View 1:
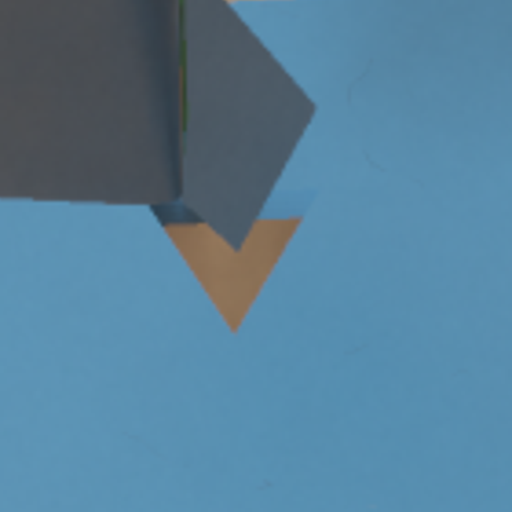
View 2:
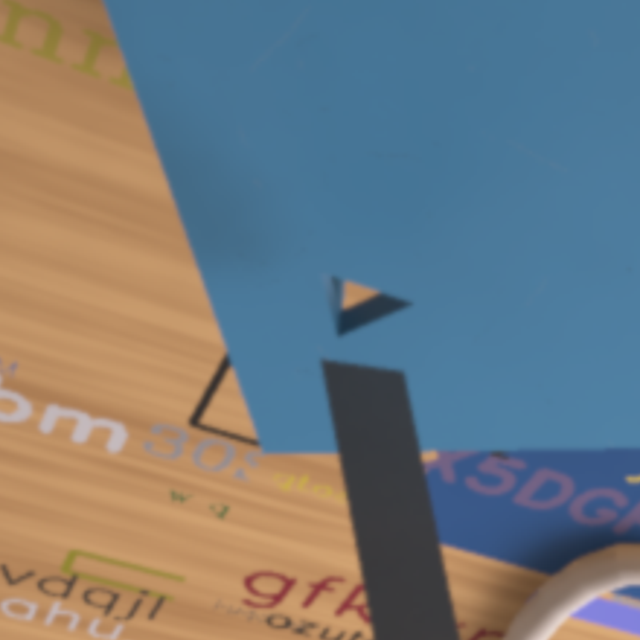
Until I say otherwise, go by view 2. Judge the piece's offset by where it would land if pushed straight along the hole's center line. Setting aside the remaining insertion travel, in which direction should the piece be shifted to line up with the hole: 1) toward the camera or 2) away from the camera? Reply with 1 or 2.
2

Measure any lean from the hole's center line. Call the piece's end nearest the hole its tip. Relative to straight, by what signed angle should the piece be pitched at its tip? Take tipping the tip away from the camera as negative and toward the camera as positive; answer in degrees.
-1.9°

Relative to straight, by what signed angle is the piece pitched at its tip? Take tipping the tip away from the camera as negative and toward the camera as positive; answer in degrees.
+1.9°

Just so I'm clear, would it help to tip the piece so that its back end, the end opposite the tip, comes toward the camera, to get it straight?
Yes

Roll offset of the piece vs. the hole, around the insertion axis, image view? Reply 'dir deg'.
cw 2.7

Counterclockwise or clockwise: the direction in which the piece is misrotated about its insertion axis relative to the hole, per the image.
clockwise

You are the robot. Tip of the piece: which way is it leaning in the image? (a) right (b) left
b
